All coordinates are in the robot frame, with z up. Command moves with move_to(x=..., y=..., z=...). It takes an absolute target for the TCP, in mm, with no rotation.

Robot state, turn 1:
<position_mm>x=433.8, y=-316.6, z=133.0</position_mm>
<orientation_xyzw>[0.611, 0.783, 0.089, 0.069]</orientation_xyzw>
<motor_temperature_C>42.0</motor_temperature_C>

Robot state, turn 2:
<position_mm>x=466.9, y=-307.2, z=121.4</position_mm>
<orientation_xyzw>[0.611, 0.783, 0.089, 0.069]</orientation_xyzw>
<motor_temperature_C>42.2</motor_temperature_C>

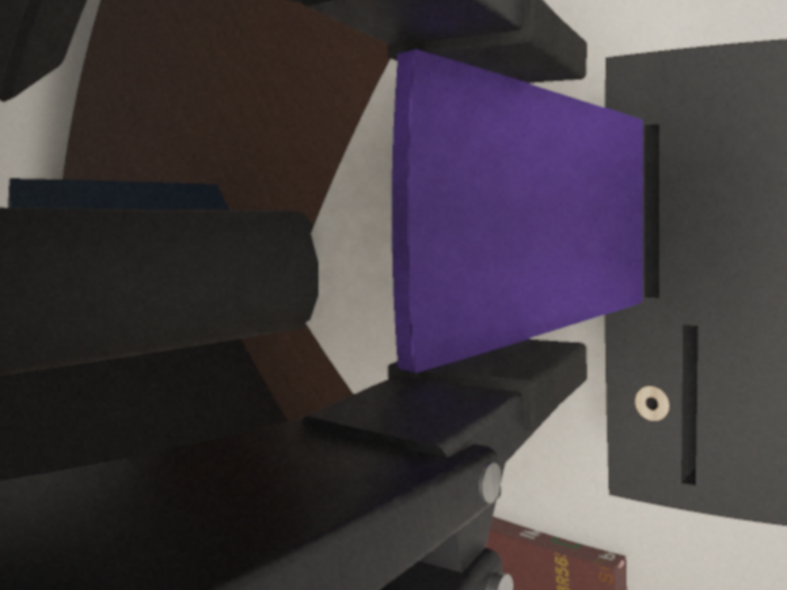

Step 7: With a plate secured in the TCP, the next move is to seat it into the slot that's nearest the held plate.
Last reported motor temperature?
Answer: 42.2 C

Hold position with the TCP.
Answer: move_to(x=466.9, y=-307.2, z=121.4)
